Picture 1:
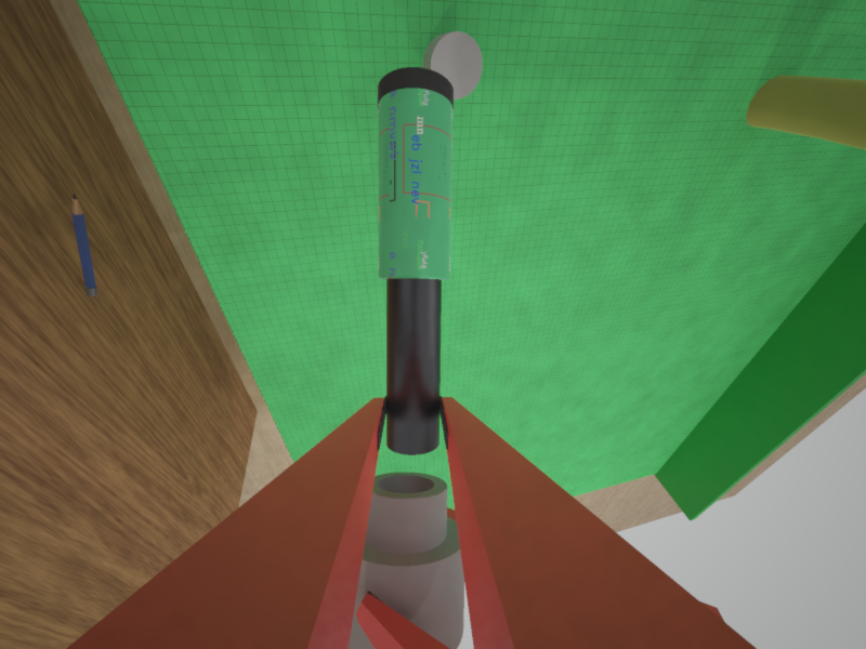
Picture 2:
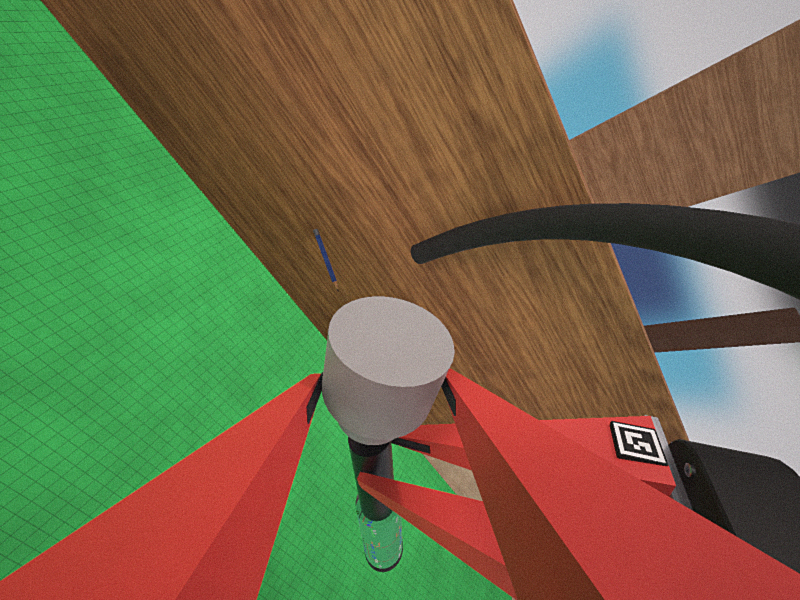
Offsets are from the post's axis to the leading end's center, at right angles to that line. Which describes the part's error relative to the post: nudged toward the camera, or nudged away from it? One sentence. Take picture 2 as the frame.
It's nudged away from the camera.
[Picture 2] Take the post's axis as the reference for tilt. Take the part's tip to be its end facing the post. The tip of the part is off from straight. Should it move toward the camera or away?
toward
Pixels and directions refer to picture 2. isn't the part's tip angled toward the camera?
no
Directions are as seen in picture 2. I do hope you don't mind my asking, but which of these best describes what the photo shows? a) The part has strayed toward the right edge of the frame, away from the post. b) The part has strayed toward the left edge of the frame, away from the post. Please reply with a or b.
a
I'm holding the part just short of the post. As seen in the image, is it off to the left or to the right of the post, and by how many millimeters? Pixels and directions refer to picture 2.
To the right, 2 mm
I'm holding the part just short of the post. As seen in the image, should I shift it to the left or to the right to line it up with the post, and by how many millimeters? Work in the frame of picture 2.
To the left, 2 mm
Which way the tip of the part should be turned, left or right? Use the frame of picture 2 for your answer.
It should be turned to the right.
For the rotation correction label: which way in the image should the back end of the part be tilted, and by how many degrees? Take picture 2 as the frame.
Left, 13°
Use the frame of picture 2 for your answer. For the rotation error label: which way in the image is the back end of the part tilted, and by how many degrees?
Right, 13°
